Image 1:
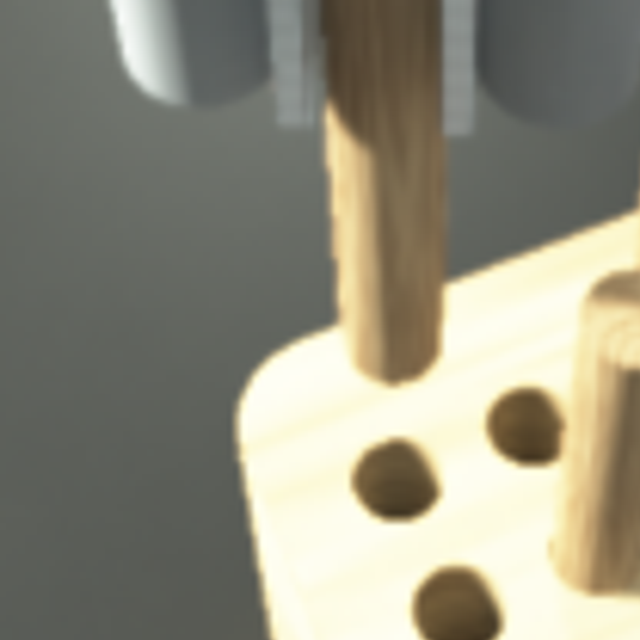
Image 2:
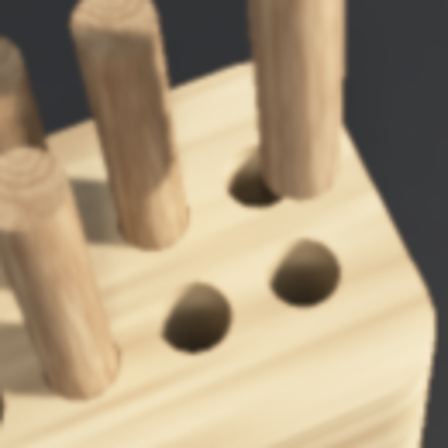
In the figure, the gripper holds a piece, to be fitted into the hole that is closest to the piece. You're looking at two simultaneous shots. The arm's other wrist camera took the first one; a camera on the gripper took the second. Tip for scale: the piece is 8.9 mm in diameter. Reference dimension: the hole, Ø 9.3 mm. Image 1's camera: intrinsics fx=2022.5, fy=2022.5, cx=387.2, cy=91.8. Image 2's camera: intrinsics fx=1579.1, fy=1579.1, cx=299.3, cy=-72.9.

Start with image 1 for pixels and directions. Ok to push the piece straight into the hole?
Yes. It's lined up and straight, so slide it straight in.
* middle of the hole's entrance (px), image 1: [398, 480]
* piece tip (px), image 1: [393, 341]
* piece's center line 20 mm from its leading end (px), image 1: [390, 217]
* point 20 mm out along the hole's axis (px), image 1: [395, 385]
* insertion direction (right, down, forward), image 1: [0.02, 0.58, 0.81]
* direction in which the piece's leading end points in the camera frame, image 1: [0.02, 0.59, 0.81]
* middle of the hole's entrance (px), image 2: [303, 272]
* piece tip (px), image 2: [300, 164]
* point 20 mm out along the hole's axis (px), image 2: [301, 199]
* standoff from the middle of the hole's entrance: 28.3 mm
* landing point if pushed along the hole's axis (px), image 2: [304, 272]
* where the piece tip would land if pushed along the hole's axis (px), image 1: [397, 481]
